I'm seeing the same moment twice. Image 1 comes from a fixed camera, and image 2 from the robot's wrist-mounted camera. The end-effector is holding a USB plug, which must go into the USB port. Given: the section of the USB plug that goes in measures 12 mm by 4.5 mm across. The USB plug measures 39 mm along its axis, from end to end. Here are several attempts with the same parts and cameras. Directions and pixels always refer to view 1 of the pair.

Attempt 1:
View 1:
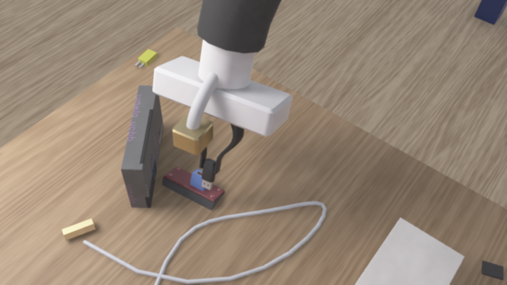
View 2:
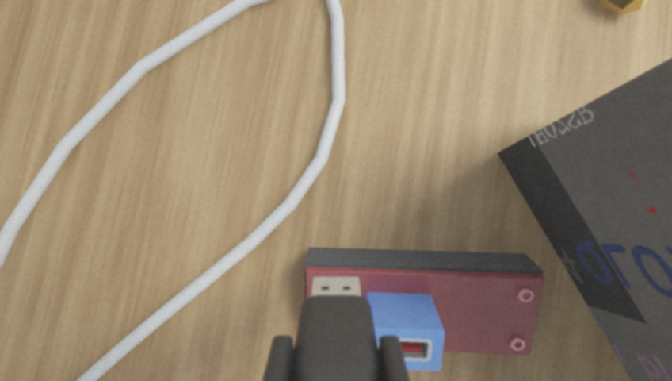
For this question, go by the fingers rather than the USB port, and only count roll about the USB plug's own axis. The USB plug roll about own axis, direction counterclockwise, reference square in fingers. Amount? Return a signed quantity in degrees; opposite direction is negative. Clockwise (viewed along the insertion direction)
0
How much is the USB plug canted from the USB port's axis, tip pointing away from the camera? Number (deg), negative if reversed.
-1
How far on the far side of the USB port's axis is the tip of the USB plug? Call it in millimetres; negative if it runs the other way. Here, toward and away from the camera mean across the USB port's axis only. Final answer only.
-26
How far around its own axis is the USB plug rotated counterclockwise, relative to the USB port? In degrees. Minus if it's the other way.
0
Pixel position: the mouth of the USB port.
[201, 174]

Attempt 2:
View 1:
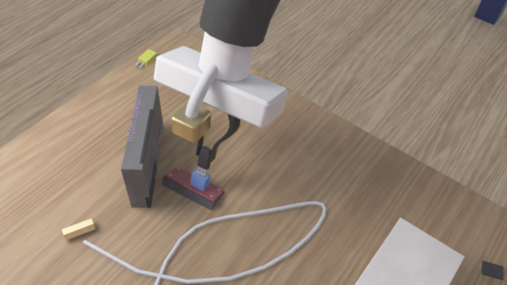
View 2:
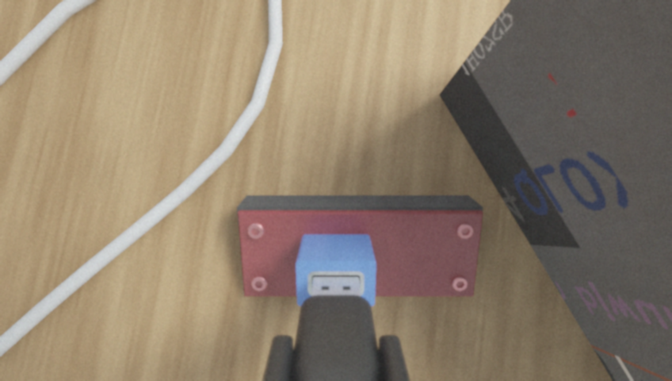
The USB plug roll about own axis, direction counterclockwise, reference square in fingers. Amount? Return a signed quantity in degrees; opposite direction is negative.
0
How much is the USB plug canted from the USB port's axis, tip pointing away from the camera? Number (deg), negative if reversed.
0
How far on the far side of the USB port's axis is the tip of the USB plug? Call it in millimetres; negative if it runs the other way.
0
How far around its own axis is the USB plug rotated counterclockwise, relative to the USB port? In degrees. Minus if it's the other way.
0
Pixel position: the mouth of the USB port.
[201, 174]
